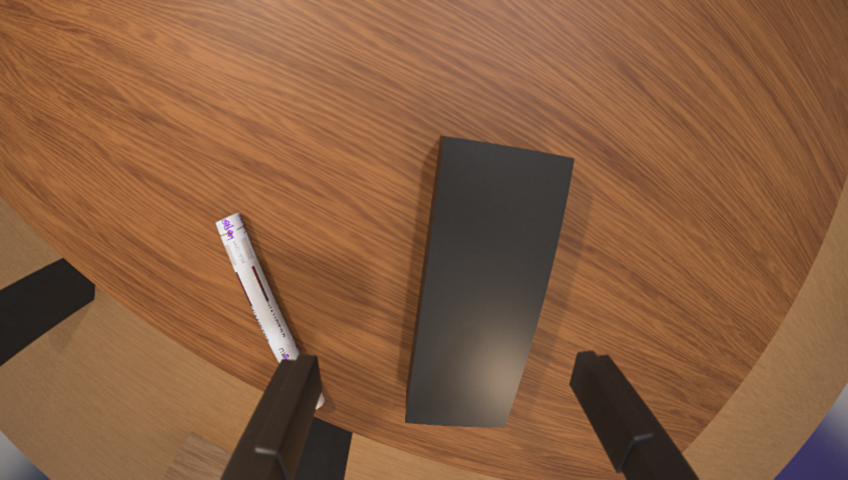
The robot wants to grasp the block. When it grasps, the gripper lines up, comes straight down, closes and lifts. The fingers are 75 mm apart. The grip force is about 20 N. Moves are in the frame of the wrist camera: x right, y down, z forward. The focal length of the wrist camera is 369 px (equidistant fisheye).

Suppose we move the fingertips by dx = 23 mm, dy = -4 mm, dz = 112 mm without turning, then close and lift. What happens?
It's held firmly, and lifts cleanly.
